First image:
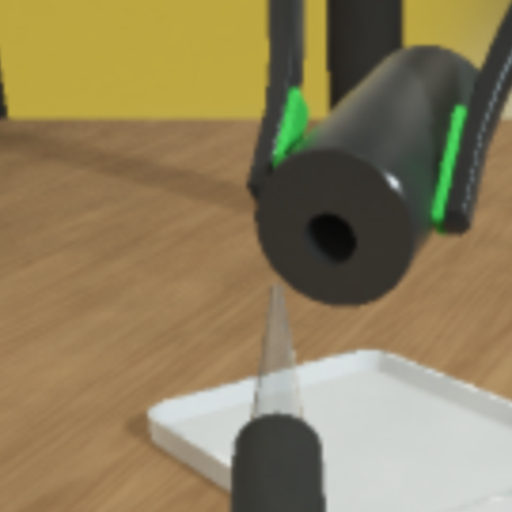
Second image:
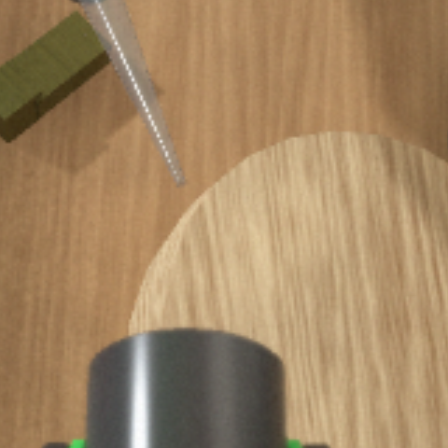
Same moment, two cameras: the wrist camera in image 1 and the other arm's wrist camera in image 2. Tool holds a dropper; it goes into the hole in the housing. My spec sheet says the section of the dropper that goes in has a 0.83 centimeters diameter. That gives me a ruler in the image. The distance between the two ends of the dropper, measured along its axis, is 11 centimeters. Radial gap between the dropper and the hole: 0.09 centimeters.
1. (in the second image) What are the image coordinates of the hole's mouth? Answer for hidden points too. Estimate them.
(190, 376)
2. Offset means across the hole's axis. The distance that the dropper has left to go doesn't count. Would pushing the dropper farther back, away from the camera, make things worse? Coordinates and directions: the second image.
No
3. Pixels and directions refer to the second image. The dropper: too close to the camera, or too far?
Too close
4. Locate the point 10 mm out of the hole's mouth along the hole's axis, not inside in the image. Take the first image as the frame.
(312, 260)
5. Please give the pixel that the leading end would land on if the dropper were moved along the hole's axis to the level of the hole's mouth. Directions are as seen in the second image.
(179, 363)
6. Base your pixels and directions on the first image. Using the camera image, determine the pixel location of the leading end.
(276, 288)
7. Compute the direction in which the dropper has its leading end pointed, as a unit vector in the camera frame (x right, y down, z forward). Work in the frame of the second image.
[0.34, 0.88, -0.34]
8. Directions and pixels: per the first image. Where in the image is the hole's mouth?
(329, 239)
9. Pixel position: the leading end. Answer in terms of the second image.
(181, 183)
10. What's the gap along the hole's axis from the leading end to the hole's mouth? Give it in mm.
33 mm
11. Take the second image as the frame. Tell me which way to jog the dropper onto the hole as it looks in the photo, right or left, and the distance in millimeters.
Right, 2 millimeters
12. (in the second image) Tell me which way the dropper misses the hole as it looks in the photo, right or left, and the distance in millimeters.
Left, 2 millimeters
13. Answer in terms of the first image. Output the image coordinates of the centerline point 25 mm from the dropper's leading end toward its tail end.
(277, 363)
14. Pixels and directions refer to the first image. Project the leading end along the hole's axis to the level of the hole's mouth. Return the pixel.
(338, 214)
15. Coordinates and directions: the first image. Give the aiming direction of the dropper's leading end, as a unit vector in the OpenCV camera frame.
[-0.04, -0.60, 0.80]
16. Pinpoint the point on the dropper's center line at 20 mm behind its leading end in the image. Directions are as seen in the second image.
(142, 94)
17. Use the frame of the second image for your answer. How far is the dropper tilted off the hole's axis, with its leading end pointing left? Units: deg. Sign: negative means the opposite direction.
-20
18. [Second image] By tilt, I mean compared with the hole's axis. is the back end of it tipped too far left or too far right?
left
